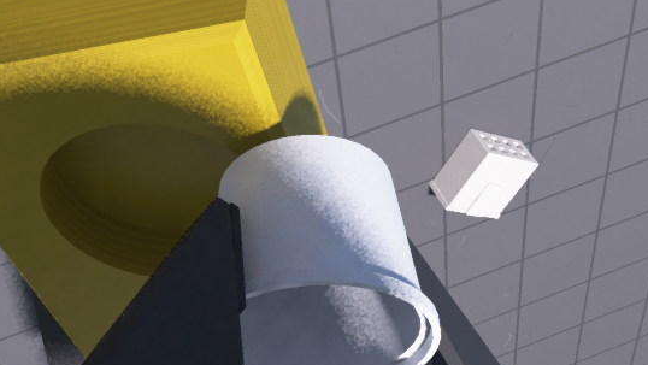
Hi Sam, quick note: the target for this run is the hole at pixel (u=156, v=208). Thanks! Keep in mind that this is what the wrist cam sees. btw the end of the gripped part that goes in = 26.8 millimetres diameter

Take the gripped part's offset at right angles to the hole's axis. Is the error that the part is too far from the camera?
No
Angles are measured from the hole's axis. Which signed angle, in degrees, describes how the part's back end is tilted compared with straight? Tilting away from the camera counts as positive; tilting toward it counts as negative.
+4°
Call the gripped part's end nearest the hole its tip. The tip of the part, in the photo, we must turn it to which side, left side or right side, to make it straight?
right
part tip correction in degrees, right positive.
6
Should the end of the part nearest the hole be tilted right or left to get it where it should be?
right
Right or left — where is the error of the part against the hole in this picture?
Right
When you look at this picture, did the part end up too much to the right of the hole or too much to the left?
right
